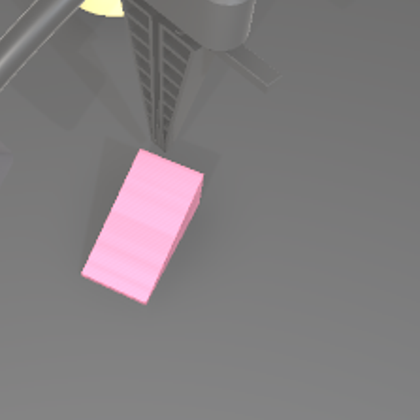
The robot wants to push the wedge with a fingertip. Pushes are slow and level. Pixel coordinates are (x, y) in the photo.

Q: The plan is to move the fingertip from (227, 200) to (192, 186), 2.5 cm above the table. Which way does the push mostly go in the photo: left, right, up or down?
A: left

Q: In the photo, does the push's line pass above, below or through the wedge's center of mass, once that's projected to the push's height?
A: Above it

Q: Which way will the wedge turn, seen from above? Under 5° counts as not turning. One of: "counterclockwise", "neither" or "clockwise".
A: counterclockwise
